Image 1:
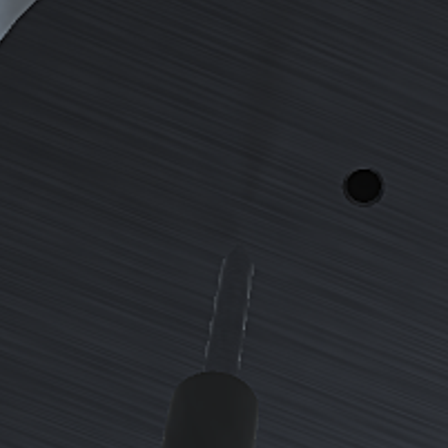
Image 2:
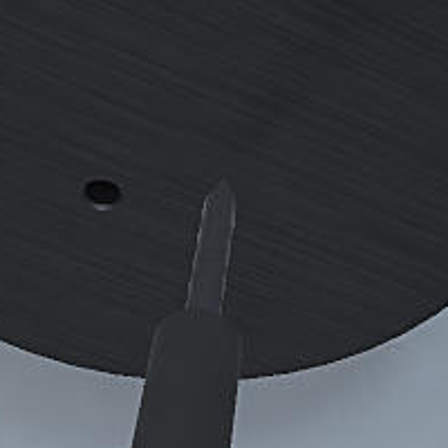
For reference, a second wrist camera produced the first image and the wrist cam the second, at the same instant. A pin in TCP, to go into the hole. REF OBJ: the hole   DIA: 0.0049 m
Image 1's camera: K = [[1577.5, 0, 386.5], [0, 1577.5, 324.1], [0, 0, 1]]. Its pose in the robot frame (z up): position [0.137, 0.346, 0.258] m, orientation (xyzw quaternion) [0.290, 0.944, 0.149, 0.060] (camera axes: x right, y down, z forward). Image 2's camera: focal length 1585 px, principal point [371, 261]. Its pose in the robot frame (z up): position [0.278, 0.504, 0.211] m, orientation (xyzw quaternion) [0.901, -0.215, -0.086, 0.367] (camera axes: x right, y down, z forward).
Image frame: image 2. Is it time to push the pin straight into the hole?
No. Tilt the pin's rear end 2 degrees right and 13 degrees to the far side, pivoting on its leading end. Move the pin 17 mm left and 9 mm to the far side. Then push it straight in.
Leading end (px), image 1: [240, 244]
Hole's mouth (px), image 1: [363, 186]
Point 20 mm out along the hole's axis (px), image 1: [357, 222]
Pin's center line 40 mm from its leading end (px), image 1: [215, 403]
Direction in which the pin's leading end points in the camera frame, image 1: [0.00, -0.52, 0.85]
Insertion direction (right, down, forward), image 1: [0.03, -0.32, 0.95]
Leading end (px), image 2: [224, 181]
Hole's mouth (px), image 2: [102, 195]
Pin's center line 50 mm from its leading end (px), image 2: [190, 389]
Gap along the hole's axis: 3 mm
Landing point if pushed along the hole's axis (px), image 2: [225, 166]
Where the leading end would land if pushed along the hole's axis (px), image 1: [243, 239]
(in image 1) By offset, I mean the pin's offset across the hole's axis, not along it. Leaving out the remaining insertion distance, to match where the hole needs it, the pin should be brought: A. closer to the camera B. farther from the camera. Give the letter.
A
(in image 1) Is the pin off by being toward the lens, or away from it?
Away from the lens, 13 mm.
